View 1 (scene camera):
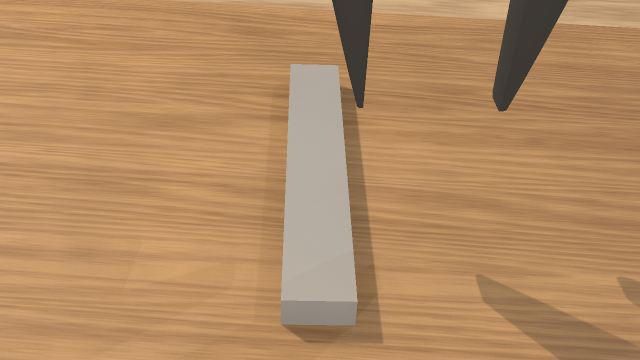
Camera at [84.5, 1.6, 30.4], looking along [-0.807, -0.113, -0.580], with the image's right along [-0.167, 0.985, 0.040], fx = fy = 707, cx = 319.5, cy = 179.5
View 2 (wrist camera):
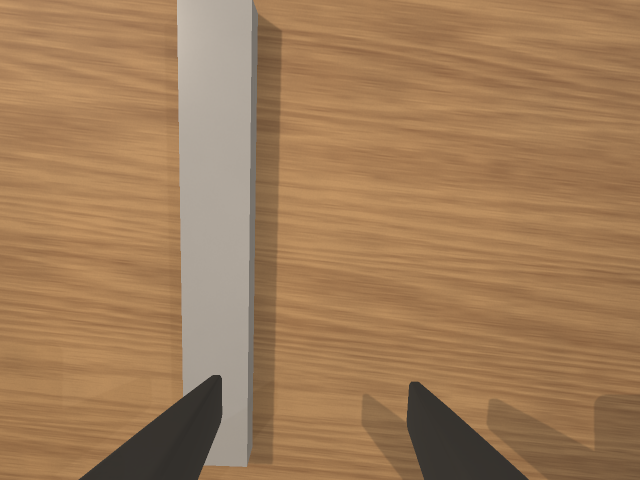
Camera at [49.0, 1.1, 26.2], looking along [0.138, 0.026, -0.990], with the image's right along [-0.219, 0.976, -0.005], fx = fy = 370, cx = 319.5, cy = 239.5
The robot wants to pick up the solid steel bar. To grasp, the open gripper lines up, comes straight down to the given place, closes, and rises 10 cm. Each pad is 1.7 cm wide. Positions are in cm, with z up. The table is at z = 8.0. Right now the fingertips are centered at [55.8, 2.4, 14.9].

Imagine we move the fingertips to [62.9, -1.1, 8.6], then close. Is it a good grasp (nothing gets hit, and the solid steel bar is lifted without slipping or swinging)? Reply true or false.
false

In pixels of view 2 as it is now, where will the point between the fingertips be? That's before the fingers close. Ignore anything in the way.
[221, 438]

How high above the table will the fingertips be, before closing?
0.6 cm

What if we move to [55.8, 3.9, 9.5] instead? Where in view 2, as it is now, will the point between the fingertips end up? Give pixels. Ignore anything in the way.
[347, 341]

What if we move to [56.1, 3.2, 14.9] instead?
[334, 412]

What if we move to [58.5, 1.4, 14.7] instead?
[267, 460]
